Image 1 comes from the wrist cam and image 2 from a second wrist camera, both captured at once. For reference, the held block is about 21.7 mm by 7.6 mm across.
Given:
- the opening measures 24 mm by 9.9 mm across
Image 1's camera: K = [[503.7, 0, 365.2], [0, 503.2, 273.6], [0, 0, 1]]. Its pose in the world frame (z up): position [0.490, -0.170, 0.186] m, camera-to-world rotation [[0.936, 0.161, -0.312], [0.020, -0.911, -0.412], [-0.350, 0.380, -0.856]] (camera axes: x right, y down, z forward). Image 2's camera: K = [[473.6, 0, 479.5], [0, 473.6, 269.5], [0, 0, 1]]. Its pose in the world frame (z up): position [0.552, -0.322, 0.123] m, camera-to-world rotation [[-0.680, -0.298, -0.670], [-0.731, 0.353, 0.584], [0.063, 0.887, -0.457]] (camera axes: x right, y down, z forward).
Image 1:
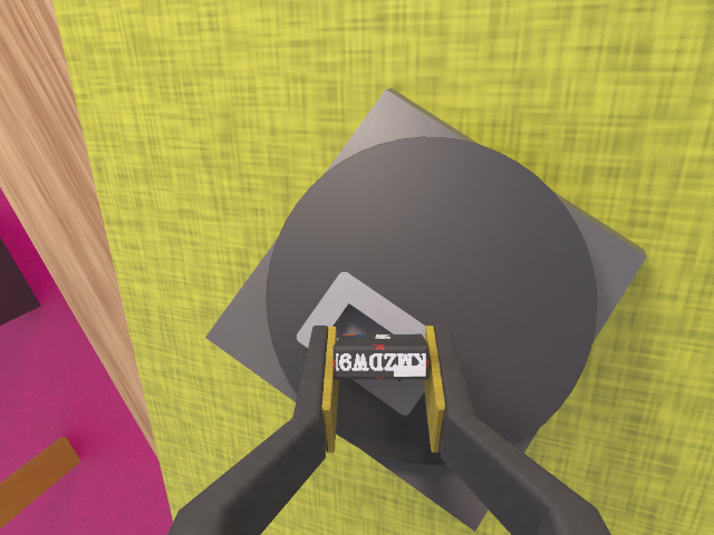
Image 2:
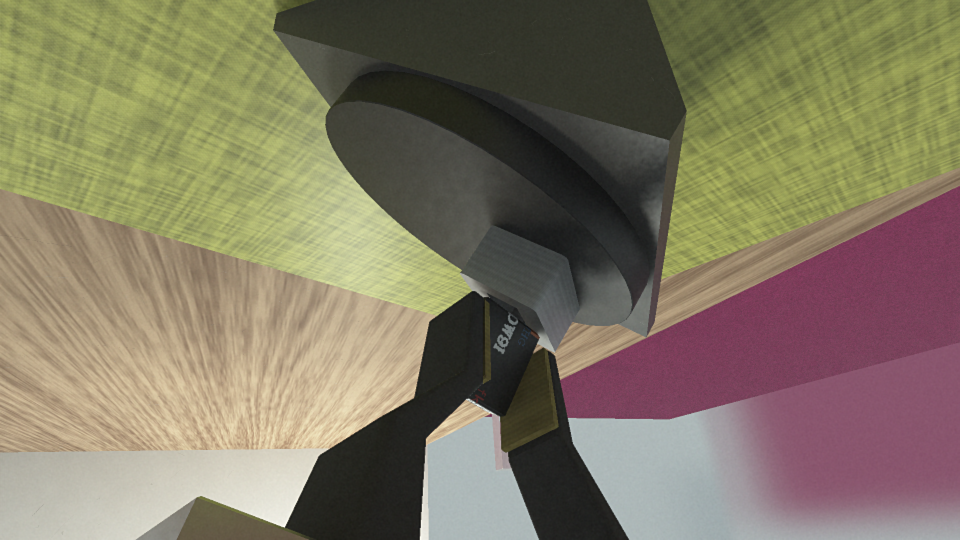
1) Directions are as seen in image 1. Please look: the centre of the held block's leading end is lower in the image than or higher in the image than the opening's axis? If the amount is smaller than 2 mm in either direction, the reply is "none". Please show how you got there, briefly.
Leading end at (382, 347), opening at (374, 342)
Gap along the axis ≈ 0.9 mm
Pushed straight in, it lands at (382, 347)
Its miss has a component of 5.6 px down in the image
Scale that way ≈ 3.64 px/mm
Offset = 5.6 / 3.64 = 1.5 mm
Answer: none

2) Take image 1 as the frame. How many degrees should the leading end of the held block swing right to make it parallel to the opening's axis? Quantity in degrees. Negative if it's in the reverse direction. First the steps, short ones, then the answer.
Leading end at (382, 347)
20 mm back along its center line: (381, 359)
If it were straight, that would be at (384, 348)
The difference has a component of 3.2 px left
At about 4.24 px/mm, that's 3.2 / 4.24 = 0.8 mm
Its tail end leans asin(0.8 / 20) = 2° that way, so its leading end points right
Answer: -2

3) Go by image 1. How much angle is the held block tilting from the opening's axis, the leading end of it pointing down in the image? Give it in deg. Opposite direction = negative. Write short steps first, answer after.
Leading end at (382, 347)
20 mm back along its center line: (381, 359)
If it were straight, that would be at (384, 348)
The difference has a component of 11.5 px down in the image
At about 4.29 px/mm, that's 11.5 / 4.29 = 2.7 mm
Its tail end leans asin(2.7 / 20) = 8° that way, so its leading end points up in the image
Answer: -8

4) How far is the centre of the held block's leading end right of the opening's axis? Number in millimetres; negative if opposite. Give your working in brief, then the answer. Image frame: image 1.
Leading end at (382, 347), opening at (374, 342)
Gap along the axis ≈ 0.9 mm
Pushed straight in, it lands at (382, 347)
Its miss has a component of 8.1 px right
Scale that way ≈ 3.6 px/mm
Offset = 8.1 / 3.6 = 2.2 mm
Answer: 2.2

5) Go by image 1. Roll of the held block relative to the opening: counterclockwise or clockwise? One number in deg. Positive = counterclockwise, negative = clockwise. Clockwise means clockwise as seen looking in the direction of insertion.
35

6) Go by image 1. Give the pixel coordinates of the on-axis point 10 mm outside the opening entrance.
(374, 341)

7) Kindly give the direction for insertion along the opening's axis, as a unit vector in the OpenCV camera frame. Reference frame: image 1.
[0.01, 0.14, 0.99]

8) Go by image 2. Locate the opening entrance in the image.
(510, 315)

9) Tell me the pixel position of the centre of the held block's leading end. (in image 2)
(507, 315)

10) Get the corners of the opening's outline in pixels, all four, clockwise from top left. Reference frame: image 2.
(486, 292), (516, 308), (532, 336), (505, 322)

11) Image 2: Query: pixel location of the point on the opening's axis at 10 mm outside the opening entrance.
(492, 345)

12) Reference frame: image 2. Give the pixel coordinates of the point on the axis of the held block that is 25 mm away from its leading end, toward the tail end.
(467, 398)

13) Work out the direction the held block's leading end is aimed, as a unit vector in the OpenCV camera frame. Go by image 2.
[0.43, -0.84, 0.33]

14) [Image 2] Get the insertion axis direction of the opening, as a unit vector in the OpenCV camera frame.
[0.53, -0.81, 0.24]

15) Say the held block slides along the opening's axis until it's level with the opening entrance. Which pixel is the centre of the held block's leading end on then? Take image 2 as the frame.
(508, 312)
